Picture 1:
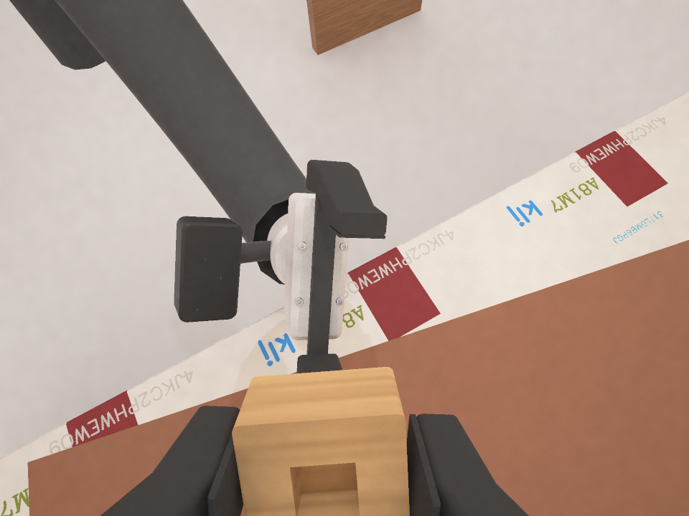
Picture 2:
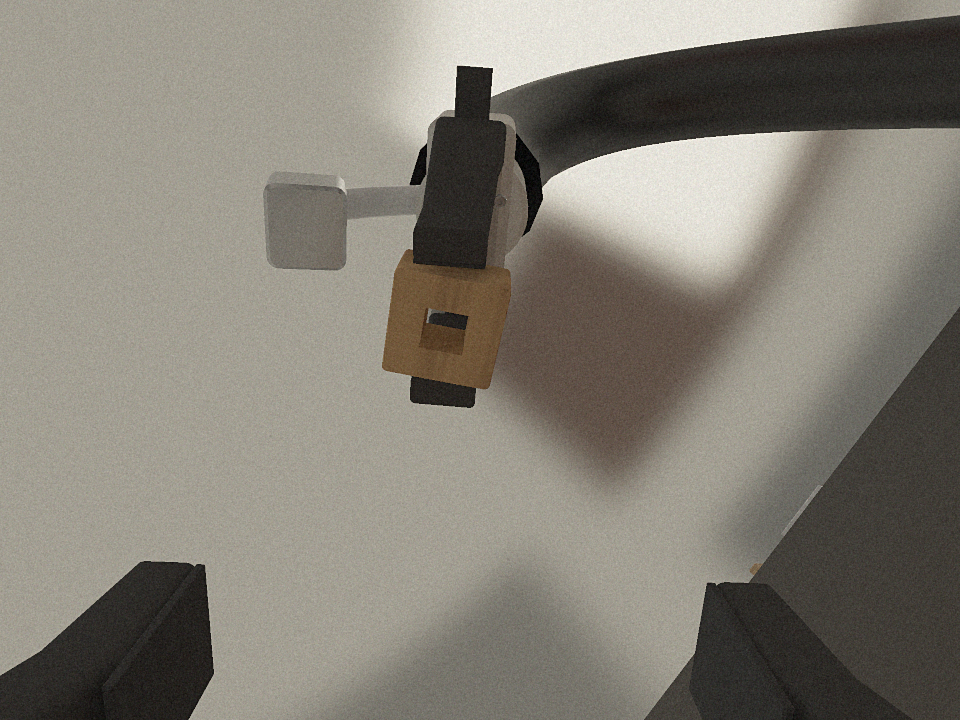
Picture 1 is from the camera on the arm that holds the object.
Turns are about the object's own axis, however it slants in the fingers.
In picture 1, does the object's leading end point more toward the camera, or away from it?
away

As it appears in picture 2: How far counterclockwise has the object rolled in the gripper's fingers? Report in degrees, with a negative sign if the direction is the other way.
-7

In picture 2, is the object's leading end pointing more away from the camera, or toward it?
toward

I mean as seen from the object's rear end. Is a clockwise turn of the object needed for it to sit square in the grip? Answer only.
yes

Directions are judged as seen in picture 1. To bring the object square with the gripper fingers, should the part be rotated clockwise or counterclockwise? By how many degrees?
clockwise, 7°
